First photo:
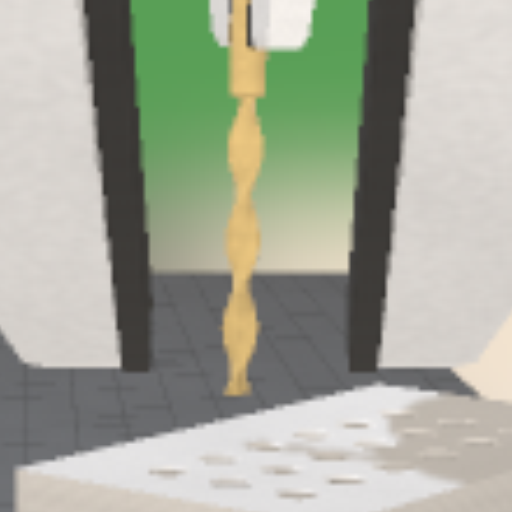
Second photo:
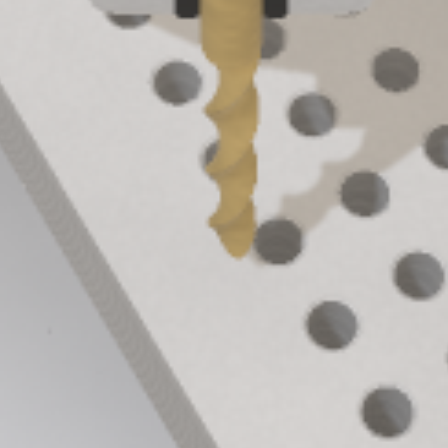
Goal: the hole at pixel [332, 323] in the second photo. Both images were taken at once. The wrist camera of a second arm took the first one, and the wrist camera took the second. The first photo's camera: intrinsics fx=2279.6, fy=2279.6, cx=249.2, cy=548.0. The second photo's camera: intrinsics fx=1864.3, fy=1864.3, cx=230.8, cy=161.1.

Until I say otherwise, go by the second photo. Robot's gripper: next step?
Shift the gripped component 8.8 mm right and 4.3 mm closer to the camera. Then guide it straight in.
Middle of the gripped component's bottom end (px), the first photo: (237, 393)
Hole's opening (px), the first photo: (219, 458)
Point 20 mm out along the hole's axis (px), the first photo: (219, 271)
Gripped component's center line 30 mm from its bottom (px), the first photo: (246, 116)
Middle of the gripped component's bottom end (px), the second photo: (231, 238)
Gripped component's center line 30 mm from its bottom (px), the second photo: (231, 60)
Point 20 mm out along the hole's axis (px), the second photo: (349, 235)
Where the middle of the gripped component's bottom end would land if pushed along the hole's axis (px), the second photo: (230, 261)
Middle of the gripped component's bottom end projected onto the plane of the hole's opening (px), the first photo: (237, 440)

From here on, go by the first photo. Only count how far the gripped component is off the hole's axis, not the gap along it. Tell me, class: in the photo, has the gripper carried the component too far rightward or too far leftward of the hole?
It has carried it too far rightward.

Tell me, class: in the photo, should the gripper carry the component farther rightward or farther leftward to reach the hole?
It should carry it farther leftward.
